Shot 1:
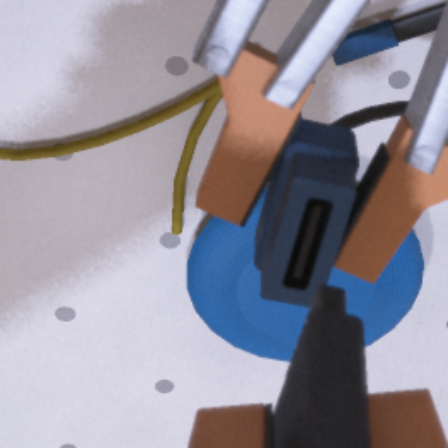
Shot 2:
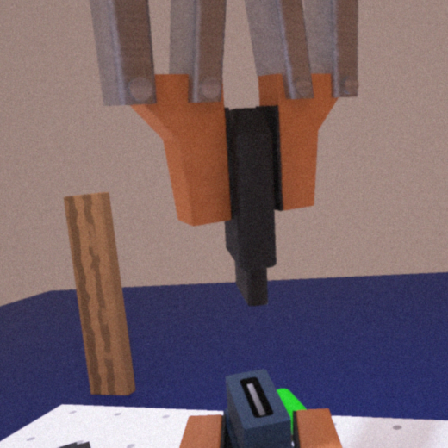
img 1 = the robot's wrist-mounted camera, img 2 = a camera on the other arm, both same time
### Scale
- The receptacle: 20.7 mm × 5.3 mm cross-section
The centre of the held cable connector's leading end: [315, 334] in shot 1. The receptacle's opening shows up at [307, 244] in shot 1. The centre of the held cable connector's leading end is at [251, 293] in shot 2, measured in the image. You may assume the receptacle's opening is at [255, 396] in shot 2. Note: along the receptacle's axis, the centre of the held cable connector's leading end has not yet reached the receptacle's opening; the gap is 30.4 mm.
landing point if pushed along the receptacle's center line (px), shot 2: [257, 399]
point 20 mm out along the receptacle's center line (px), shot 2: [251, 328]
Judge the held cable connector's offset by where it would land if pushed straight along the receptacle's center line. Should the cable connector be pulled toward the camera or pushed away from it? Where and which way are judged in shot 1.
pushed
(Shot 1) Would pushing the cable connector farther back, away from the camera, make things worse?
No
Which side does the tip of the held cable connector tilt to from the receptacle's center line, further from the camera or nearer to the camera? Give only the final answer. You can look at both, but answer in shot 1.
nearer
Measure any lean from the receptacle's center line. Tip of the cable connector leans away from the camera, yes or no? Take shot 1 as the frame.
No
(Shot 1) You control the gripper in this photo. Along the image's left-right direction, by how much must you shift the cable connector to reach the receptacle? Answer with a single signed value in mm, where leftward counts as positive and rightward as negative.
+0.7 mm
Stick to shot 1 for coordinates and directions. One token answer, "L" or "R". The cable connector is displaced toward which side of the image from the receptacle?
R
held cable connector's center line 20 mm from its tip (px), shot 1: [314, 423]
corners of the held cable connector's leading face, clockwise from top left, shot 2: [235, 284], [253, 282], [269, 304], [248, 307]
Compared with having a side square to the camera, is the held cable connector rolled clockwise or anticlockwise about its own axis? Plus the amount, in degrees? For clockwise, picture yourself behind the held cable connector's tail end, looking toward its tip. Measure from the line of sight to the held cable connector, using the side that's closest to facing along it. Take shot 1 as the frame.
clockwise, 17 degrees
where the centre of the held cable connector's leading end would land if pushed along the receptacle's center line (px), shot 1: [310, 235]
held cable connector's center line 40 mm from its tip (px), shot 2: [244, 137]
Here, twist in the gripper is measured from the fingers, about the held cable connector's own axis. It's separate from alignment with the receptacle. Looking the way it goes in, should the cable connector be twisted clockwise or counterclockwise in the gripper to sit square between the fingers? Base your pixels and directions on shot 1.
It should be twisted counterclockwise in the gripper.
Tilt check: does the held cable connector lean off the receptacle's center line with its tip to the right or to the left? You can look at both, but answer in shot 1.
right
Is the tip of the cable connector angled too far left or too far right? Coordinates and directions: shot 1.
Too far right
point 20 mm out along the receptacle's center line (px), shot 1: [310, 306]
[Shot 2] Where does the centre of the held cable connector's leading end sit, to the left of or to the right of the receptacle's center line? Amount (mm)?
right, 0.3 mm
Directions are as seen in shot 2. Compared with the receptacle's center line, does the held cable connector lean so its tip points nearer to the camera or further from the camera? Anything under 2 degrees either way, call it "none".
nearer
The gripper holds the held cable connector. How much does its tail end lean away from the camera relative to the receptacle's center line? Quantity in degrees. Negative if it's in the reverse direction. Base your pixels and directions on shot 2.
3
